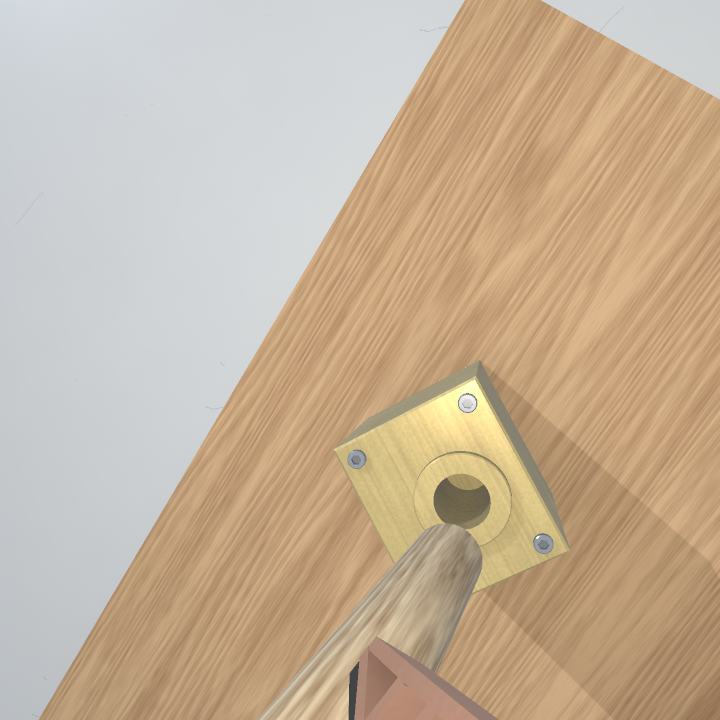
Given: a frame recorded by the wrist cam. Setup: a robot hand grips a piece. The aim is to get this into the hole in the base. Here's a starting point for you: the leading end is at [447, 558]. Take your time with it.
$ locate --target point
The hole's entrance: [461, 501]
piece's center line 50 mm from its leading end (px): [385, 654]
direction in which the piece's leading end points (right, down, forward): [0.30, 0.00, 0.95]
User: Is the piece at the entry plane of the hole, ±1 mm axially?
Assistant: no
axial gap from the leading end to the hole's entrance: 43.5 mm
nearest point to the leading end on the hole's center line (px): [452, 559]
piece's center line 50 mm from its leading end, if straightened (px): [424, 686]
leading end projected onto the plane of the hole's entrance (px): [457, 501]
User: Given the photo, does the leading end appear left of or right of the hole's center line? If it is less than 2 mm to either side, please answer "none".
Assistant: none
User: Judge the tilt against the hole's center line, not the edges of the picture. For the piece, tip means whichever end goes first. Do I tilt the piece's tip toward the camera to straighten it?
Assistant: Yes.
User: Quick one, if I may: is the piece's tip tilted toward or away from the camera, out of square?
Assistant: Away
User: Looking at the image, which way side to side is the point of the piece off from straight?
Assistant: Right
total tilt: 8°
